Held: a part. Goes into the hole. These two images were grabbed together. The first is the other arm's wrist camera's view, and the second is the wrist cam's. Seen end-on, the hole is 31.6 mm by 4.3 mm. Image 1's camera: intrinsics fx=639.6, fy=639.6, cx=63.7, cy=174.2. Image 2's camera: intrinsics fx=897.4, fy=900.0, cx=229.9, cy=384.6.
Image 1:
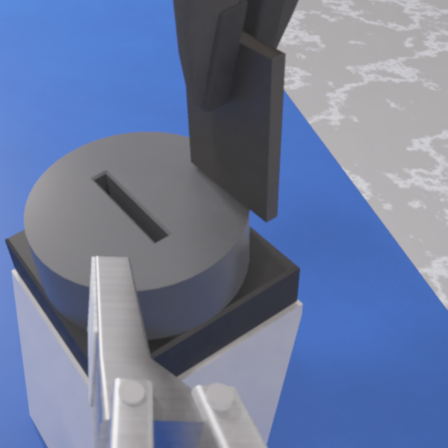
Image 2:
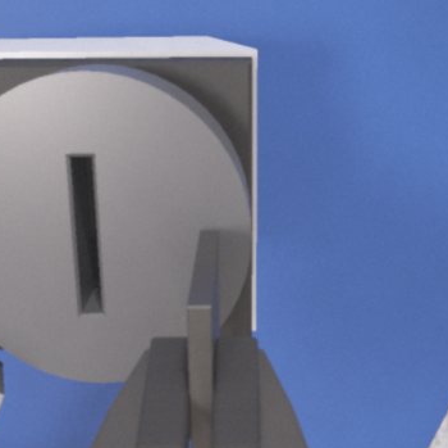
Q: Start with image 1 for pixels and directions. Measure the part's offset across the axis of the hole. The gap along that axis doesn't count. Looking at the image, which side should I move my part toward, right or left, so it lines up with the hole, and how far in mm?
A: Left, 28 mm

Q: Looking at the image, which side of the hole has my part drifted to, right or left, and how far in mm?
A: Right, 28 mm

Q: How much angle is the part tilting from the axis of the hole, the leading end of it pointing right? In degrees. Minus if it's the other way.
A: 0
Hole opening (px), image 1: (128,204)
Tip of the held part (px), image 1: (231,188)
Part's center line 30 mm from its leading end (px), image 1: (230,97)
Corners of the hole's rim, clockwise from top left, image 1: (93,178), (105,172), (168,233), (155,241)
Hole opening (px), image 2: (86,238)
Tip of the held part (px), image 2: (210,305)
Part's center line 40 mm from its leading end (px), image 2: (203,382)
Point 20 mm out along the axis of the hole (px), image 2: (68,265)
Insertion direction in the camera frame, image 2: [0.01, -0.39, 0.92]
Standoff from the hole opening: 1 mm
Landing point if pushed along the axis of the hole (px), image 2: (210,303)
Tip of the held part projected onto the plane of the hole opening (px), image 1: (231,191)
